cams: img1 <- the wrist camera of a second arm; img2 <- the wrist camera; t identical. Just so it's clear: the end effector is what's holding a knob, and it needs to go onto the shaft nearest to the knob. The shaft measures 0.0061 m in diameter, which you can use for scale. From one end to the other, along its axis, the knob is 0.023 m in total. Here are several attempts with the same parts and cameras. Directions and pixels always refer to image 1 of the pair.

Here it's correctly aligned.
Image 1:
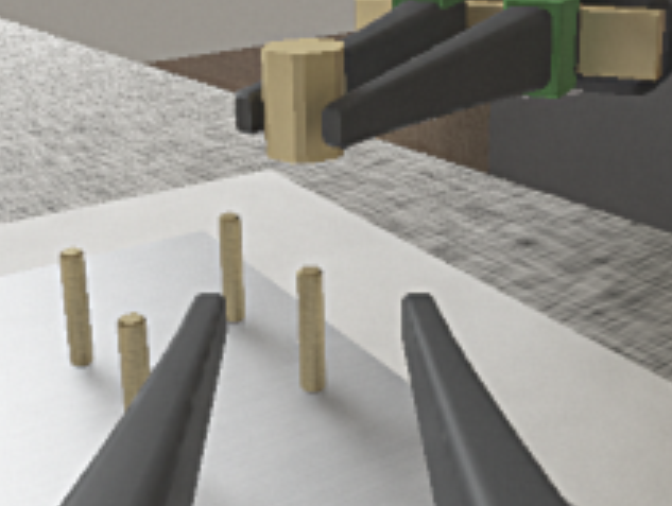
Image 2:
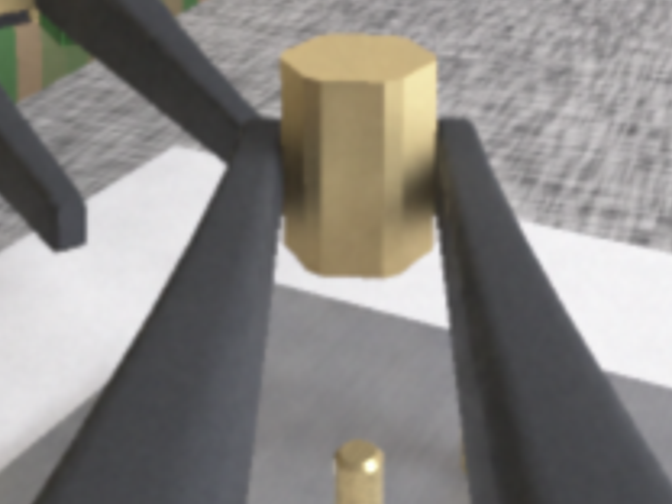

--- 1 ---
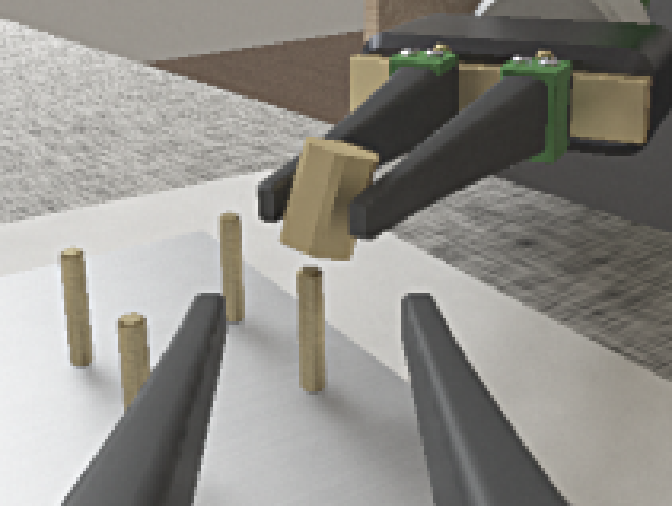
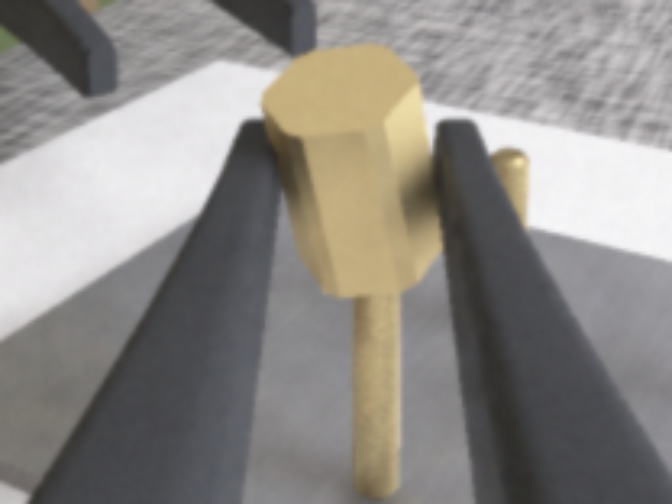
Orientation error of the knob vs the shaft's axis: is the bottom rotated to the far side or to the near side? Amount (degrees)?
Near side, 8 degrees

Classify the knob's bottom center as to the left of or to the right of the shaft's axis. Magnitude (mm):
Right, 1 mm

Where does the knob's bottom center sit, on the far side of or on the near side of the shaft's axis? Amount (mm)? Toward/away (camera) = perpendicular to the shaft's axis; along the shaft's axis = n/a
Far side, 2 mm
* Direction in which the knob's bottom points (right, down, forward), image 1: [-0.25, 0.96, 0.12]

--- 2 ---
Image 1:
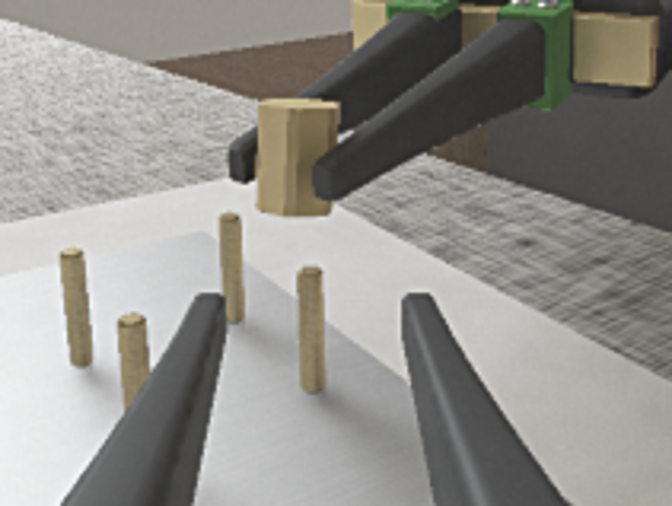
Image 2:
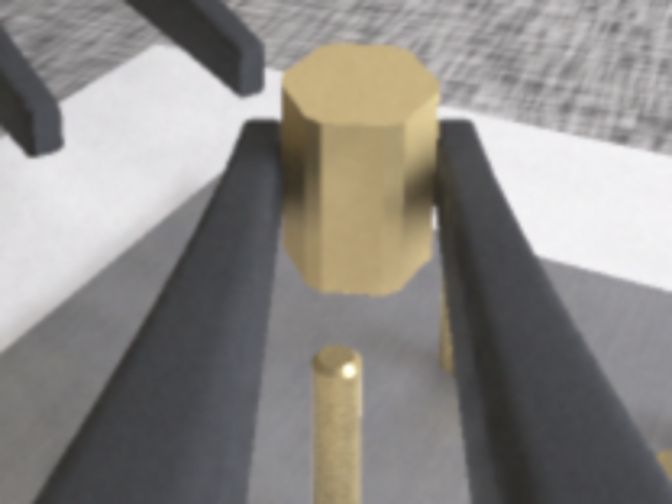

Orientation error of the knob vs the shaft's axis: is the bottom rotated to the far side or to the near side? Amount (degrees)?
Near side, 7 degrees

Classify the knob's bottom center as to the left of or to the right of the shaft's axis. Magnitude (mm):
Left, 3 mm

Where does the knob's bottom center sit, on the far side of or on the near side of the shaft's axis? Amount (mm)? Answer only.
0 mm
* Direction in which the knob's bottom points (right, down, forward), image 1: [-0.04, 0.99, 0.14]

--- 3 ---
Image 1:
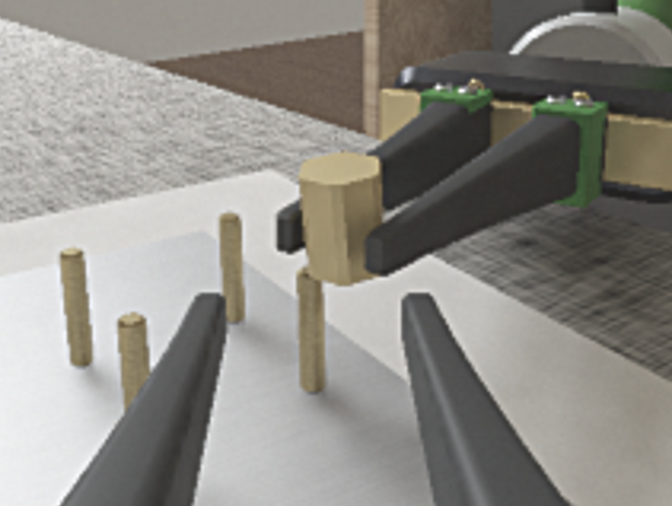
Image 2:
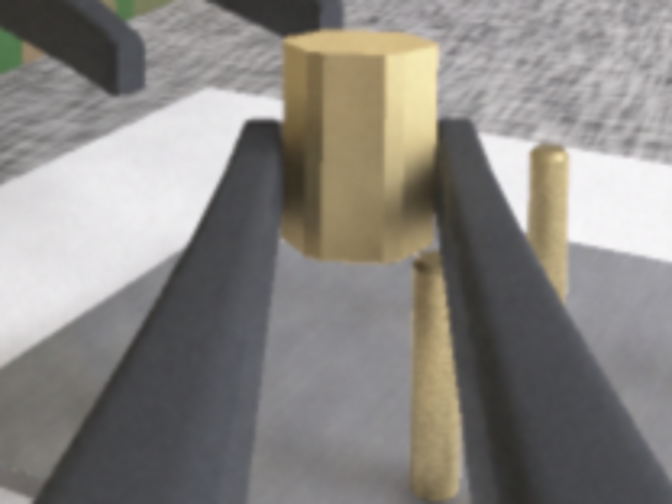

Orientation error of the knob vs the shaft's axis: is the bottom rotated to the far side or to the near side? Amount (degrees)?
Far side, 5 degrees

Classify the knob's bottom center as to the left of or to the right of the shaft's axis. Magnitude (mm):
Right, 8 mm

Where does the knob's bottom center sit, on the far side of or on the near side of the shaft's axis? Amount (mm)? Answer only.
Near side, 4 mm
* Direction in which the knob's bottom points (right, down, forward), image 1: [0.09, 0.94, 0.33]

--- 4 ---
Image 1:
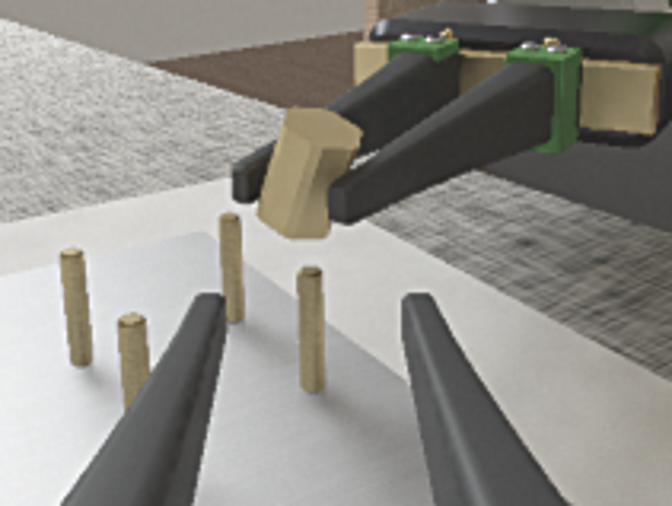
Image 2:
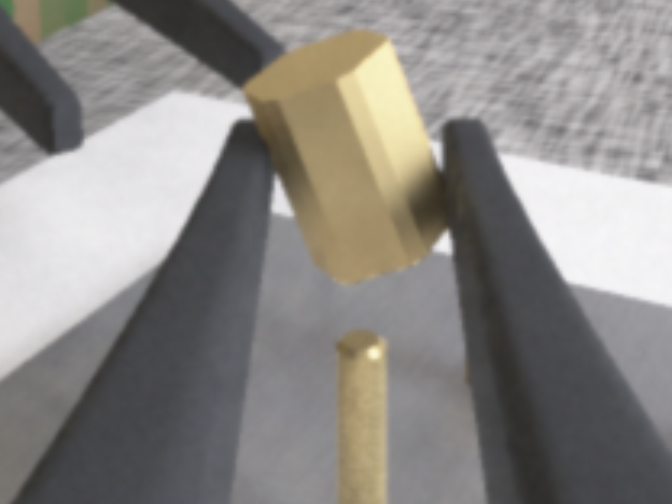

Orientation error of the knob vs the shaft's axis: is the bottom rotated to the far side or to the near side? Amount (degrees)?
Far side, 12 degrees

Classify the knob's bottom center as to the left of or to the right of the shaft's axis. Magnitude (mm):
Left, 3 mm

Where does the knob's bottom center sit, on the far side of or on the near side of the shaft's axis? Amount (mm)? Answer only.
0 mm
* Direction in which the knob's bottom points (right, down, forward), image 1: [-0.27, 0.86, 0.43]

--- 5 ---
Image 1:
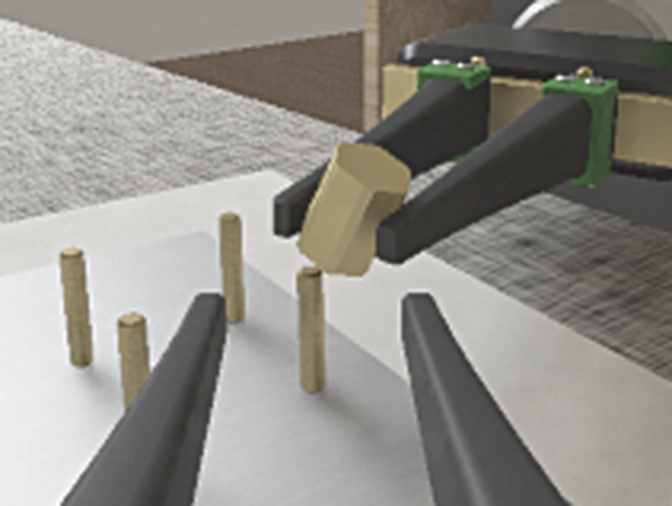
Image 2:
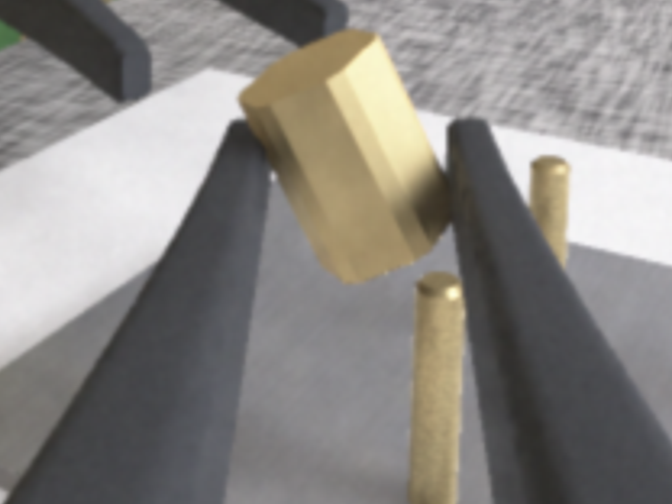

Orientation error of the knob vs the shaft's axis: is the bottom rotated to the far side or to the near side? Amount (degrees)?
Far side, 15 degrees

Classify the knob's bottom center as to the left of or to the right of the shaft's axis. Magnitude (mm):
Right, 5 mm

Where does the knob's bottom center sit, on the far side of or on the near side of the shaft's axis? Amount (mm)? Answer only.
Near side, 3 mm
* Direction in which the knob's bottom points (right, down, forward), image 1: [-0.35, 0.81, 0.46]
